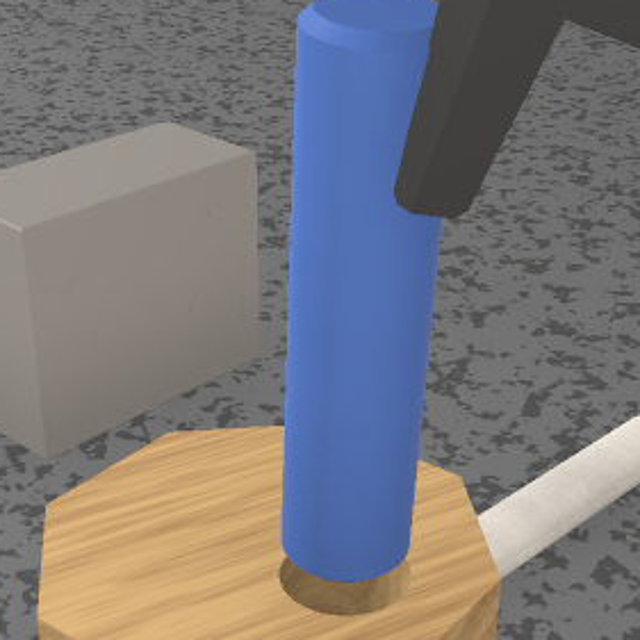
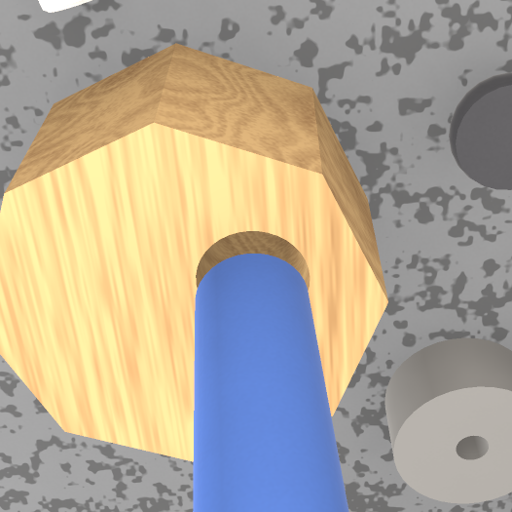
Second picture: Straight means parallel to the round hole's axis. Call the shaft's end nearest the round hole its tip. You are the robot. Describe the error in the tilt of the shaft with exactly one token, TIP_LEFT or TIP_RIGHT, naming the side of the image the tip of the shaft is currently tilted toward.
TIP_LEFT
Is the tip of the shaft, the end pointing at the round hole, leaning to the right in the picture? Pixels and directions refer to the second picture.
No
